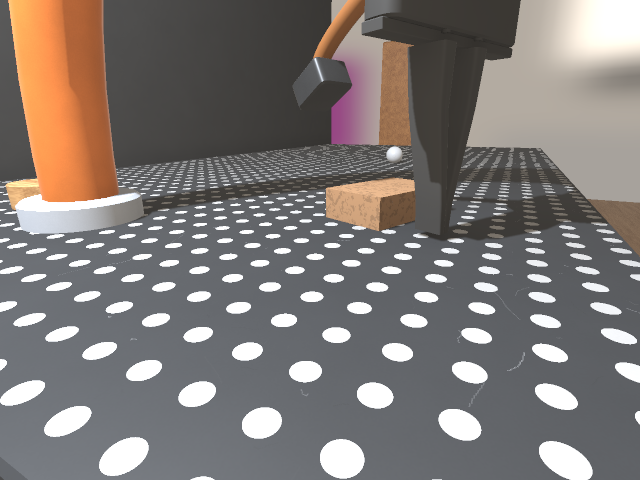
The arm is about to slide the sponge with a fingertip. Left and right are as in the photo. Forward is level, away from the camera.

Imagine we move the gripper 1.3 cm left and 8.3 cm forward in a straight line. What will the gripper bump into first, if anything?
The sponge
